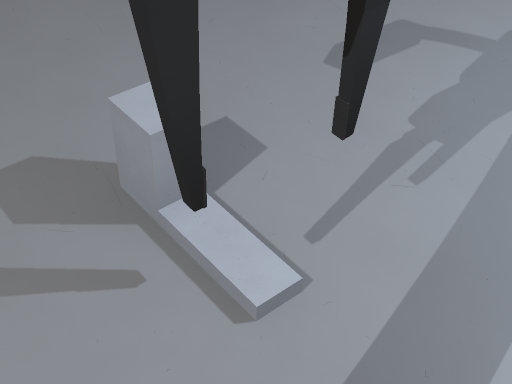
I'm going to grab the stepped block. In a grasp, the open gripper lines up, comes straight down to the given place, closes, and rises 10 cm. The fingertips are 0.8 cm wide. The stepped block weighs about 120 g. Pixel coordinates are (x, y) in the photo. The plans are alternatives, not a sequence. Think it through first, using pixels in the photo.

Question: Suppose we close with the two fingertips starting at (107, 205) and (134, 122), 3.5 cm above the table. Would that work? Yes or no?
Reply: Way in: clear.
The fingers overlap it by 3.2 cm from their tips.
They meet a corner or a slope.
That's too steep for friction to hold.
Answer: No

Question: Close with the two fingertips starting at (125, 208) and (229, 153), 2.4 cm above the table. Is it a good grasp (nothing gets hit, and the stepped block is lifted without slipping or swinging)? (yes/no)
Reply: Way in: clear.
The fingers overlap it by 4.3 cm from their tips.
Width at the pads: 3.2 cm
Once gripped, the pads press on it head-on.
Weight: about 120 g
Center of mass: (174, 177), 0.3 cm horizontally from the middle of where it's gripped
The pads can hold that.
Answer: yes

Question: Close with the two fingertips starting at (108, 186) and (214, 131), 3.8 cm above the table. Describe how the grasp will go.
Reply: Way in: clear.
The fingers overlap it by 3.0 cm from their tips.
Width at the pads: 3.2 cm
Once gripped, the pads press on it head-on.
Weight: about 120 g
Center of mass: (174, 177), 0.8 cm horizontally from the middle of where it's gripped
The pads can hold that.
Answer: It's held firmly, and lifts cleanly.

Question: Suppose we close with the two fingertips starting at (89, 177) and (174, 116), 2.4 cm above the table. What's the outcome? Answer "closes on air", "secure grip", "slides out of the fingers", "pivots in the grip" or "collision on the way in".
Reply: Way in: clear.
The fingers overlap it by 4.4 cm from their tips.
They meet a corner or a slope.
That's too steep for friction to hold.
Answer: slides out of the fingers

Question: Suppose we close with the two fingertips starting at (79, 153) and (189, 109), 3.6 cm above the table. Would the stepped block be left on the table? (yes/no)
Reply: Way in: clear.
The fingers overlap it by 3.1 cm from their tips.
Width at the pads: 3.1 cm
Once gripped, the pads press on it head-on.
Weight: about 120 g
Center of mass: (174, 177), 4.0 cm horizontally from the middle of where it's gripped
The pads can hold that.
Answer: no
